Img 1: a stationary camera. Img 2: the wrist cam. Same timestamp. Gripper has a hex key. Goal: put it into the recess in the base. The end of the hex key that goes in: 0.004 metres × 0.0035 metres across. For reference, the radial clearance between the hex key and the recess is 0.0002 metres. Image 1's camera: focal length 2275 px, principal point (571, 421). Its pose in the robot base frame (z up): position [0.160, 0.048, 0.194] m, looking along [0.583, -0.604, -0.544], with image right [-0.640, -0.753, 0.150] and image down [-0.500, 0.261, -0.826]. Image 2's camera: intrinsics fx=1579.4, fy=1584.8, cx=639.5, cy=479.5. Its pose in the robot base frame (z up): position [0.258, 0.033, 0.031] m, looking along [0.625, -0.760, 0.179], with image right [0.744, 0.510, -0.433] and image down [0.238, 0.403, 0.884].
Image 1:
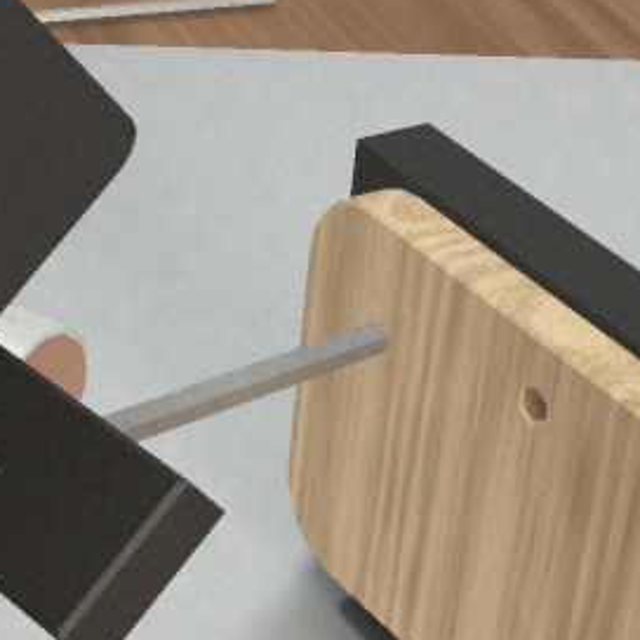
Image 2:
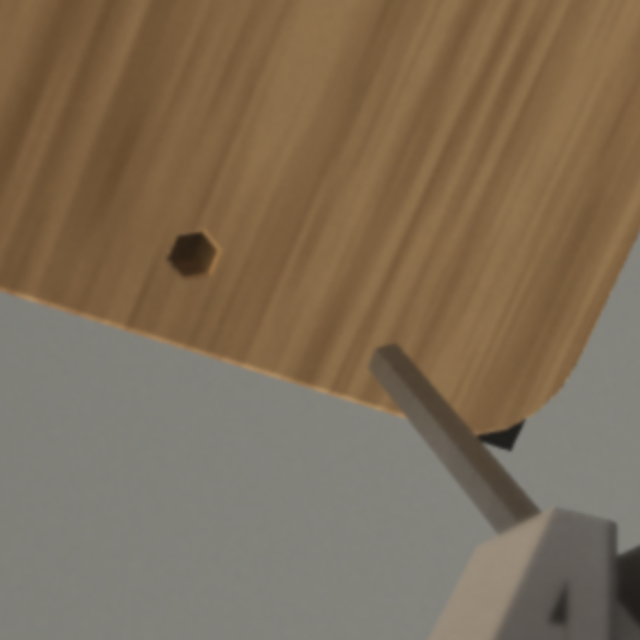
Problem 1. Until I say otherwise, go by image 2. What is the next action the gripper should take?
Swing the hex key's back end 6.2 degrees right, pivoting on its tip. Turn it 3.2 degrees clockwise, as seen from its back end. Move the hex key 14 mm left and 10 mm up in the image. Then slide it straight in.
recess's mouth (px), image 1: (533, 406)
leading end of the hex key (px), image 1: (379, 337)
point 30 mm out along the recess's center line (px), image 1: (313, 480)
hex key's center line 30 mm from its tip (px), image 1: (169, 411)
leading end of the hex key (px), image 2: (387, 362)
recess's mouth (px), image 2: (193, 255)
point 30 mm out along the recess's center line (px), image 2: (310, 372)
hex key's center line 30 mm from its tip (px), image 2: (497, 495)
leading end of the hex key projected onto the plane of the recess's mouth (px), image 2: (352, 330)
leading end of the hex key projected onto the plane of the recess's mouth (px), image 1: (440, 319)
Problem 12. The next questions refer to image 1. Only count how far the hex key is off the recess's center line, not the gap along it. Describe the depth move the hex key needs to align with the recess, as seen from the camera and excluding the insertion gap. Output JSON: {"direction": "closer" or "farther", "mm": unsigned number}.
{"direction": "closer", "mm": 12}
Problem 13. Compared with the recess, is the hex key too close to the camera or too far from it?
Too far
